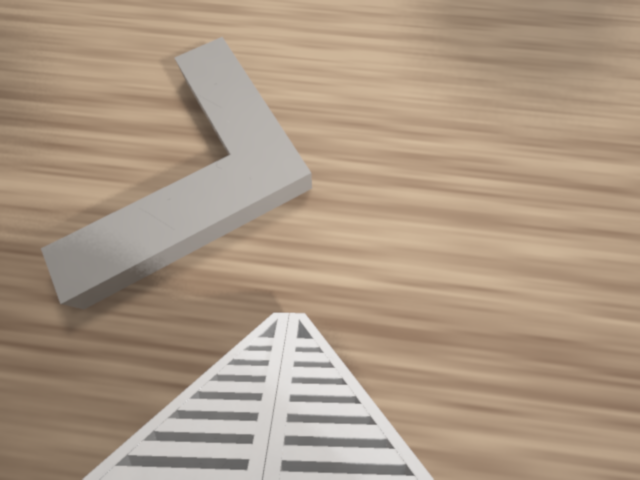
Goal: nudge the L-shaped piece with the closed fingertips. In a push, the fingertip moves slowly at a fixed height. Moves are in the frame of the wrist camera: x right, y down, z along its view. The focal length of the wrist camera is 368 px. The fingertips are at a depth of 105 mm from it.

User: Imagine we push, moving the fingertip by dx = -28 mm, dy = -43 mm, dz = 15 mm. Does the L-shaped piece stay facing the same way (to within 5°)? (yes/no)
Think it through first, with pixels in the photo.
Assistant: The push goes from (289, 329) to (208, 185).
In the photo, it goes mostly up.
The center of mass is at (203, 171).
The push's line passes through the center of mass.
Pushing up, through the center of mass, slides it with almost no turn.
Answer: yes

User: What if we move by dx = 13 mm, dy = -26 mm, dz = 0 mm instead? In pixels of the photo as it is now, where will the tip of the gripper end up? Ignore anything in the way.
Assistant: (336, 238)
